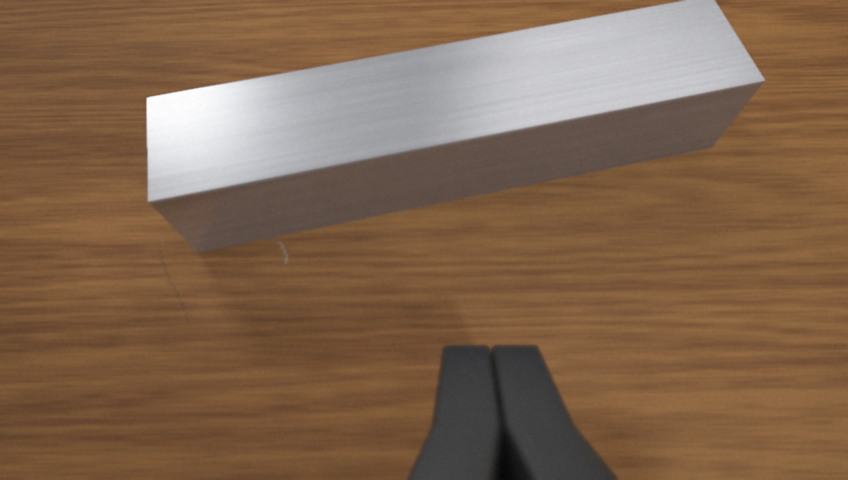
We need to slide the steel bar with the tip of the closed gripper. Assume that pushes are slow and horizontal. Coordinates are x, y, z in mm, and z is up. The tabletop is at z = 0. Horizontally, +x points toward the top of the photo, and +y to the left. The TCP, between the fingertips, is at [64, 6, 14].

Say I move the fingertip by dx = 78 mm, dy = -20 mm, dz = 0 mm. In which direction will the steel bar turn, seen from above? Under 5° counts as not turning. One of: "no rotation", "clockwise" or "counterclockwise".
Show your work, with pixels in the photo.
The push goes from [488, 389] to [554, 62].
In the photo, it goes mostly up.
The center of mass is at [453, 125].
The push's line passes right of the center of mass.
Pushing up, right of the center of mass, turns it counterclockwise.
Answer: counterclockwise

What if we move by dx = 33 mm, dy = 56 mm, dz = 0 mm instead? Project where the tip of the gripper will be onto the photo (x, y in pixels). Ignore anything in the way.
[213, 230]

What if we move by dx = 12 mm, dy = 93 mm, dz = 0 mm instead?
[6, 330]

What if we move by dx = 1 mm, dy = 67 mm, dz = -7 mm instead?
[146, 389]

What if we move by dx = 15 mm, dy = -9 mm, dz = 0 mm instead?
[529, 309]
